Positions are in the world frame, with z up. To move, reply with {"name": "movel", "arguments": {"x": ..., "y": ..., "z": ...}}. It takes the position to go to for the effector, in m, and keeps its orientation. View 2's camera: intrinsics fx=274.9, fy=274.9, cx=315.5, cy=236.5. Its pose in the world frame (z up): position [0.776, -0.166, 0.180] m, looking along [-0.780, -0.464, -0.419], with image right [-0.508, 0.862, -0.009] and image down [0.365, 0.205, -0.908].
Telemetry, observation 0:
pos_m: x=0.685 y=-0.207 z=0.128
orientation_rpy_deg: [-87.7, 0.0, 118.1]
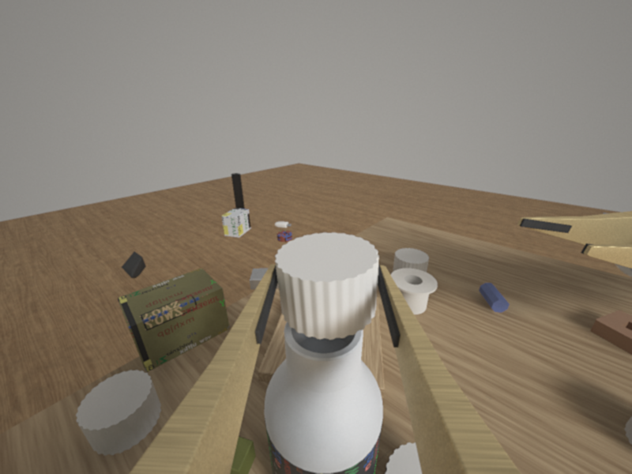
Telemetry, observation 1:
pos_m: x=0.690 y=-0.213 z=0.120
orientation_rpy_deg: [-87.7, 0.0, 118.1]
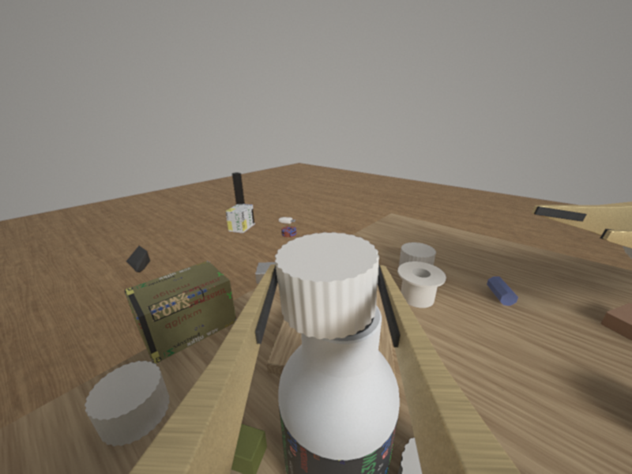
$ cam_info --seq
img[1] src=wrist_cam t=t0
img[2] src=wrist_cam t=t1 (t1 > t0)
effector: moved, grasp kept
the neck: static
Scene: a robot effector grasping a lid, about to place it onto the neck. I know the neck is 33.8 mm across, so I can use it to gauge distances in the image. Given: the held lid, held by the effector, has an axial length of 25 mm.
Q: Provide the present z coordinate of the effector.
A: 0.120 m
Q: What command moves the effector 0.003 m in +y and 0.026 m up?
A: {"name": "movel", "arguments": {"x": 0.690, "y": -0.210, "z": 0.146}}
